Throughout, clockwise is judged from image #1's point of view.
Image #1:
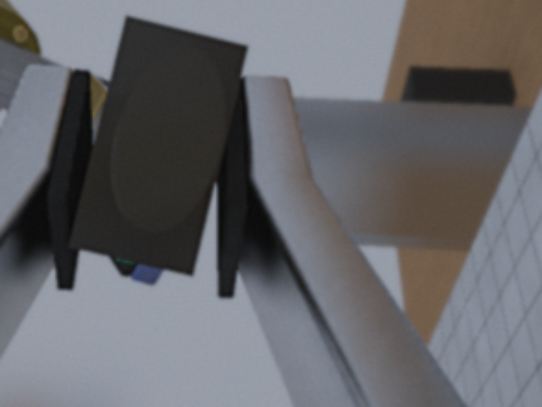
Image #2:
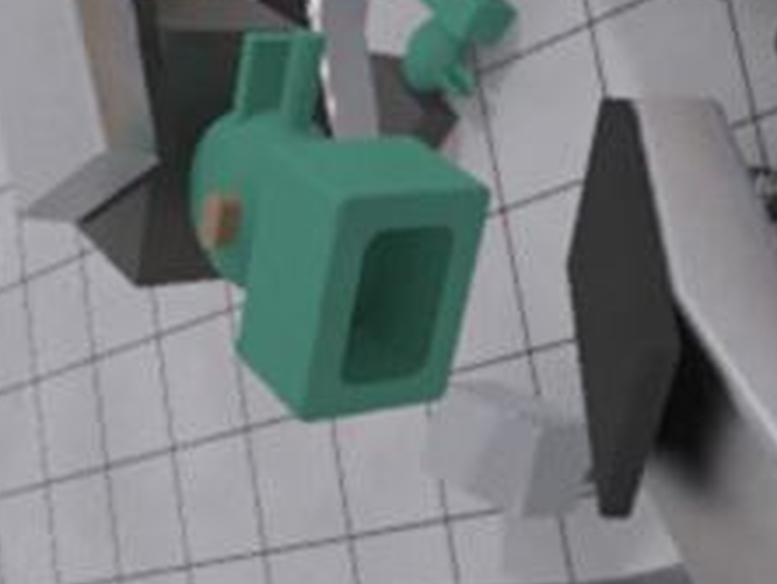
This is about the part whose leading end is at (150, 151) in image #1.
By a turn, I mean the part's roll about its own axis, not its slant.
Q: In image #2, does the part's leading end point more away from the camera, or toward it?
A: Toward
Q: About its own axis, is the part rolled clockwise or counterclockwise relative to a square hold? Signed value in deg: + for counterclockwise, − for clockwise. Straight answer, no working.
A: -11
